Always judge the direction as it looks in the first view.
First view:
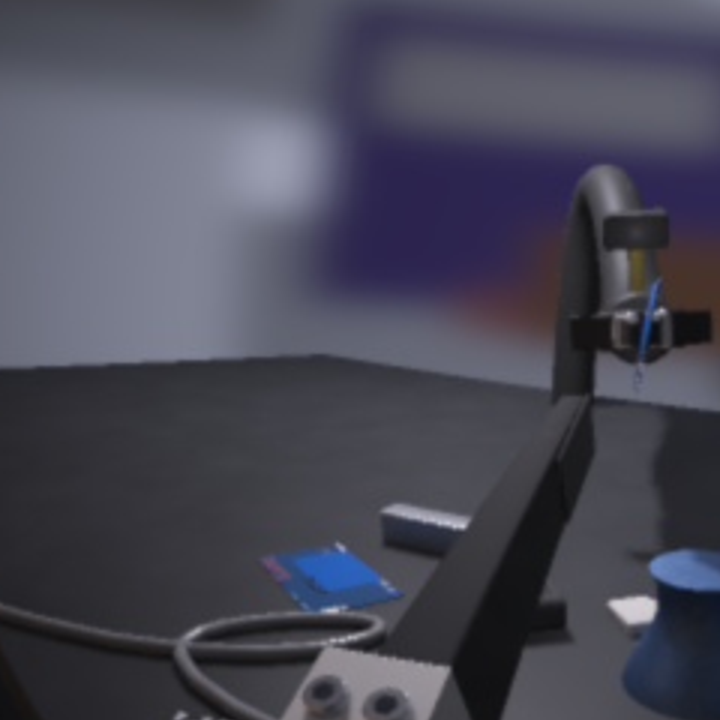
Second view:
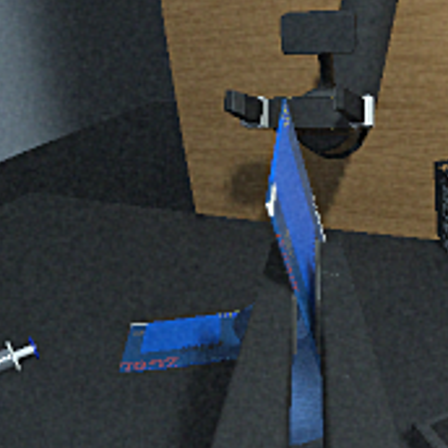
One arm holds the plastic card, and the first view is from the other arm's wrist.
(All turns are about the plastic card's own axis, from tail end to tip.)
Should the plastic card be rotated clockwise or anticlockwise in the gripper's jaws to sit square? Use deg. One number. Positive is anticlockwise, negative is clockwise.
15
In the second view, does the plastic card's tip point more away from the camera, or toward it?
Away
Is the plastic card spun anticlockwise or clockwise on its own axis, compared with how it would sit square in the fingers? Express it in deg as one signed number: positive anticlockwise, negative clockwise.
-15
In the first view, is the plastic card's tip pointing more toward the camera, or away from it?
Toward
